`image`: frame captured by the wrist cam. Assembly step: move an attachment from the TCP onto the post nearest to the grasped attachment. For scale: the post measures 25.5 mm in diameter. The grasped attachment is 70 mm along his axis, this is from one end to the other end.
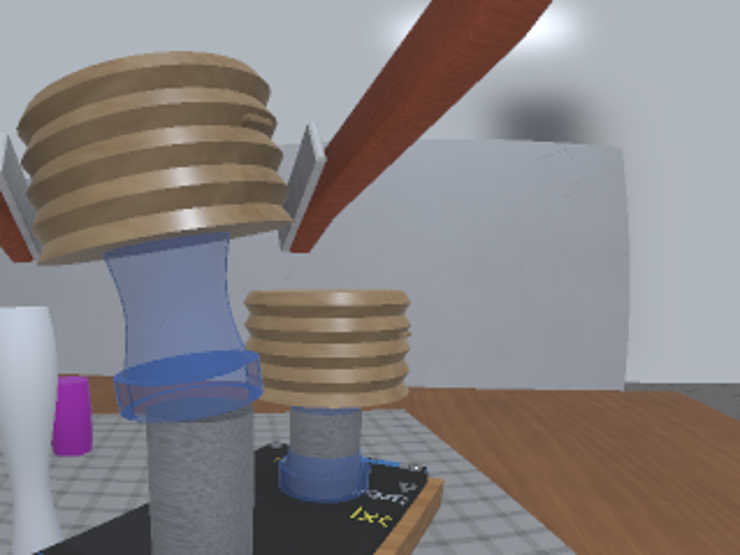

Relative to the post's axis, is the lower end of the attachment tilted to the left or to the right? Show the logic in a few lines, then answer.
Lower end at (191, 401)
50 mm back along its center line: (155, 183)
If it were straight, that would be at (184, 181)
The difference has a component of 28.7 px to the left
At about 4.47 px/mm, that's 28.7 / 4.47 = 6.4 mm
Its upper end leans asin(6.4 / 50) = 7° that way, so its lower end points to the right
Answer: Right
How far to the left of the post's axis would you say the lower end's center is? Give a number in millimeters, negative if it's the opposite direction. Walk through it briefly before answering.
Lower end at (191, 401), post at (199, 408)
Gap along the axis ≈ 2.3 mm
Pushed straight on, it lands at (191, 410)
Its miss has a component of 8.2 px to the left
Scale that way ≈ 4.31 px/mm
Offset = 8.2 / 4.31 = 1.9 mm
Answer: 1.9
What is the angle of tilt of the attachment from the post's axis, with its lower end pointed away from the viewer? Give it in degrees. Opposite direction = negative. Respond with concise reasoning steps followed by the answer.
If it were straight, the attachment would be seen about 77° from end-on
It's seen about 76° from end-on
Its upper end leans 77 - 76 = 1° toward the viewer, so its lower end points away from the viewer
Answer: 1
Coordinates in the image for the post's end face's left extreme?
(145, 409)
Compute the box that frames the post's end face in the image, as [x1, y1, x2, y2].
[145, 396, 254, 422]
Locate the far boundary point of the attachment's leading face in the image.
(191, 385)
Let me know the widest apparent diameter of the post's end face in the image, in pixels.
108
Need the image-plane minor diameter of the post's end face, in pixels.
26
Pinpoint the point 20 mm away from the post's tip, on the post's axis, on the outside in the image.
(197, 322)
